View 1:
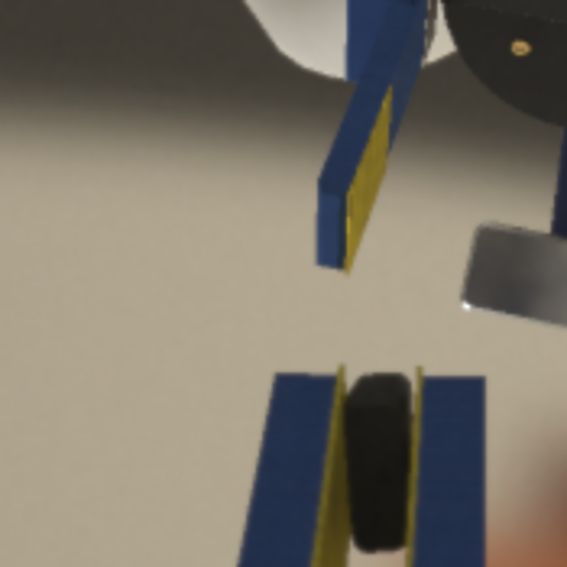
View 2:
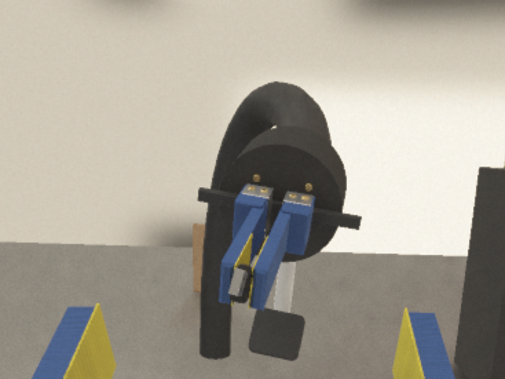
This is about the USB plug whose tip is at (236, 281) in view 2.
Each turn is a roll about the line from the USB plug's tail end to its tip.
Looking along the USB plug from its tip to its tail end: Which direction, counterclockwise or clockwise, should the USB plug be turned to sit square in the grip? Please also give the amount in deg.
Counterclockwise, 5°
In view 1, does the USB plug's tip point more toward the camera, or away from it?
Away
